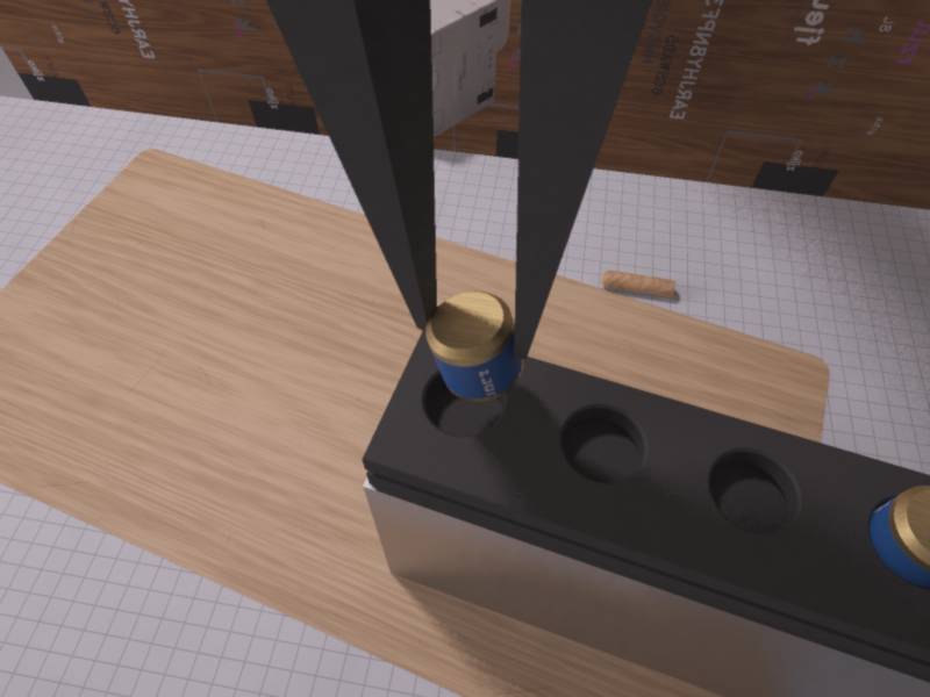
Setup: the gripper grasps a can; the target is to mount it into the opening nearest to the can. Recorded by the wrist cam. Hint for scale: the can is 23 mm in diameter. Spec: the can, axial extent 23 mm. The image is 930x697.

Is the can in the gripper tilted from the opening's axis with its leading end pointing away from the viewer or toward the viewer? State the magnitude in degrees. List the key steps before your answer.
Leading end at [484, 371]
20 mm back along its center line: [469, 328]
If it were straight, that would be at [486, 331]
The difference has a component of 3.6 px away from the viewer
At about 3.14 px/mm, that's 3.6 / 3.14 = 1.1 mm
Its back end leans asin(1.1 / 20) = 3° that way, so its leading end points toward the viewer
=> toward, 3°
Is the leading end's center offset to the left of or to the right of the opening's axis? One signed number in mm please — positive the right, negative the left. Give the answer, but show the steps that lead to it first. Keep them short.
Leading end at [484, 371], opening at [464, 399]
Gap along the axis ≈ 14.6 mm
Pushed straight in, it lands at [482, 396]
Its miss has a component of 18.6 px to the right
Scale that way ≈ 3.3 px/mm
Offset = 18.6 / 3.3 = 5.6 mm
=> 5.6
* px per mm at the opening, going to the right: 3.3
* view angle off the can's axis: 37°
